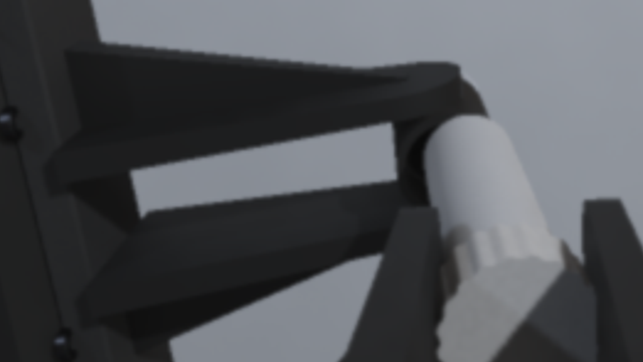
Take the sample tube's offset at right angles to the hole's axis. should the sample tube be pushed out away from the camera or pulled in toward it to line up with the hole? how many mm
pushed out away from the camera, 1.9 mm
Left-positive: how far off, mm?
-2.9 mm
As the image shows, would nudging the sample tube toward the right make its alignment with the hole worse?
Yes
